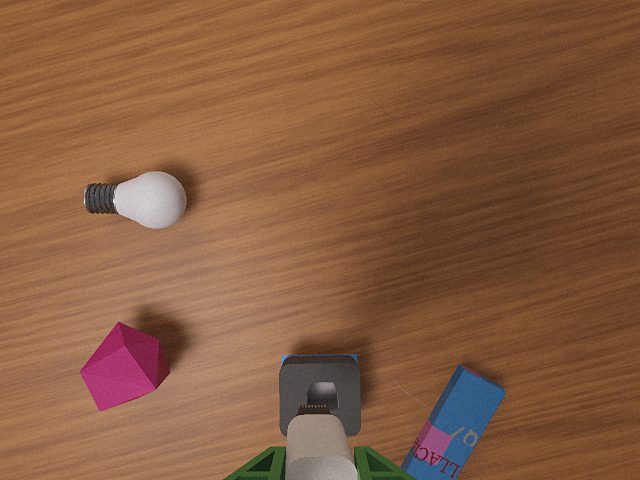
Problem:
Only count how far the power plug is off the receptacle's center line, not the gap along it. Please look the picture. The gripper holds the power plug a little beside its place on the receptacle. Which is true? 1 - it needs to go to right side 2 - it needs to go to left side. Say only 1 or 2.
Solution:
1
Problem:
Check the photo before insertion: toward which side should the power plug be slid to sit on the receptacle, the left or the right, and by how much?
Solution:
The right, 3.3 mm
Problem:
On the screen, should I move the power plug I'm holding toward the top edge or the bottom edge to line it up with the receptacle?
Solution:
bottom
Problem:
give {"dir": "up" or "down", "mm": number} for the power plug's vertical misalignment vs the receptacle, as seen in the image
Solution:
{"dir": "up", "mm": 1.1}
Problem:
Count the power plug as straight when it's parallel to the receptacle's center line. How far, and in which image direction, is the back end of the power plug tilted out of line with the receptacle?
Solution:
3° to the right
